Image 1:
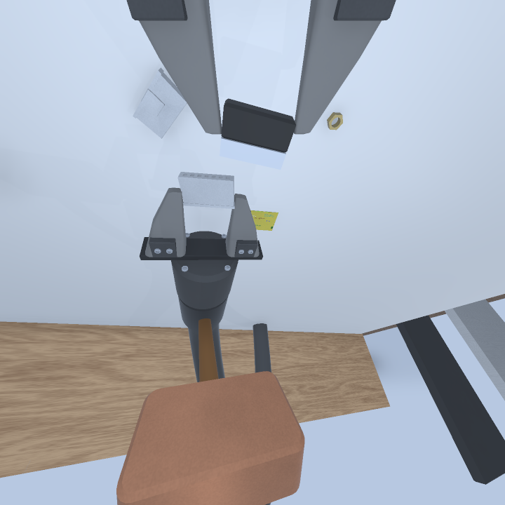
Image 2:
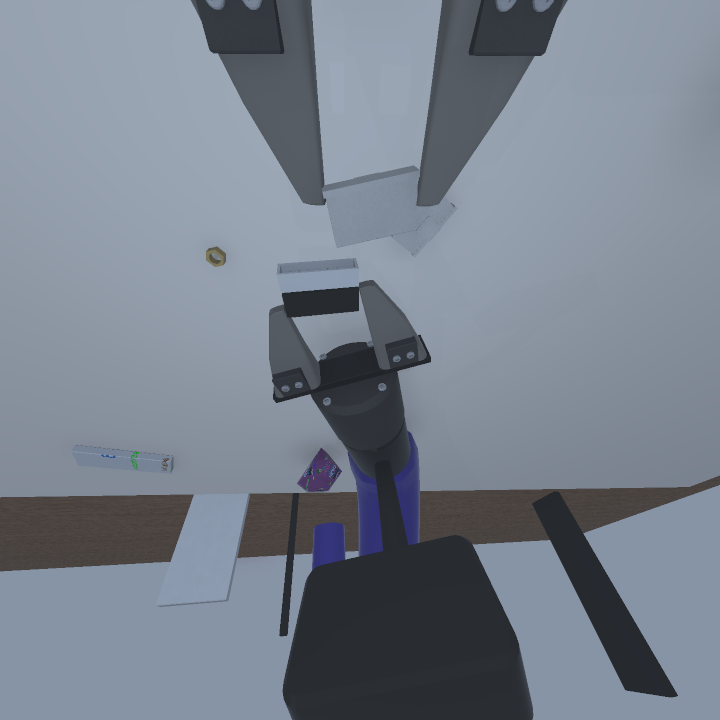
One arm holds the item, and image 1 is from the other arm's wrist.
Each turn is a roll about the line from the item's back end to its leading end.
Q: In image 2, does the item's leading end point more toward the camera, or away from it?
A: away

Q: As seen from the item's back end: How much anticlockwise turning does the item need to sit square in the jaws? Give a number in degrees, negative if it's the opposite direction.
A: -11
